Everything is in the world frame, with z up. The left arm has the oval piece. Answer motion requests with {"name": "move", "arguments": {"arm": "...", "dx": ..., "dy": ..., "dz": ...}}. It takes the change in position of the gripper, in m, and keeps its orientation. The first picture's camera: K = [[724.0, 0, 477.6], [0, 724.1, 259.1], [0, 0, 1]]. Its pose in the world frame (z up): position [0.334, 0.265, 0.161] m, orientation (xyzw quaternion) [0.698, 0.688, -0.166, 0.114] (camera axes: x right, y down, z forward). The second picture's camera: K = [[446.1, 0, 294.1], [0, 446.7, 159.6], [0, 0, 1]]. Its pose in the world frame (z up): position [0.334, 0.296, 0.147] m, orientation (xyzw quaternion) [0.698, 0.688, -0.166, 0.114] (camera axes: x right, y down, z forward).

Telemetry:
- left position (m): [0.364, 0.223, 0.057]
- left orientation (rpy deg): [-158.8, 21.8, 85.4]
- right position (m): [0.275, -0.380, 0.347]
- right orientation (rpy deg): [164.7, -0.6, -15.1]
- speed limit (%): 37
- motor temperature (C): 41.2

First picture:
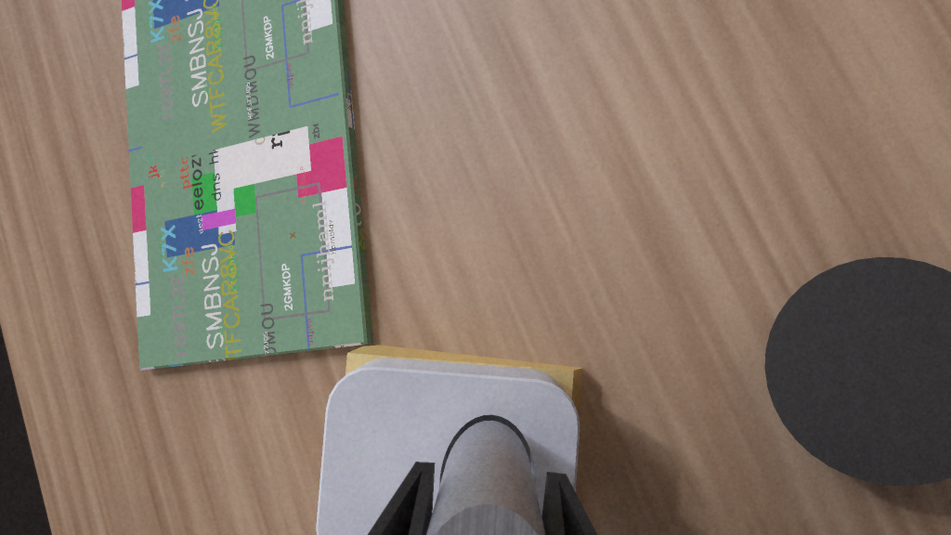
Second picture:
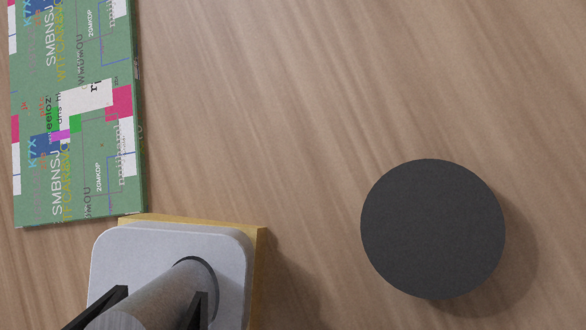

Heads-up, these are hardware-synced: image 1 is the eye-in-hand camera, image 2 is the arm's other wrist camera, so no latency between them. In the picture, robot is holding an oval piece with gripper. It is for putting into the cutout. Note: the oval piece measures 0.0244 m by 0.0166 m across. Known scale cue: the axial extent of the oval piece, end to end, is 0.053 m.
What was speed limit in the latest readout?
37%
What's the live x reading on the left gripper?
0.364 m
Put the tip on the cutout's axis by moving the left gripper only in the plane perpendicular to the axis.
{"name": "move", "arguments": {"arm": "left", "dx": 0.000, "dy": 0.000, "dz": 0.000}}
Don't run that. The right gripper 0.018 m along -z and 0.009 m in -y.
{"name": "move", "arguments": {"arm": "right", "dx": 0.000, "dy": -0.009, "dz": -0.018}}
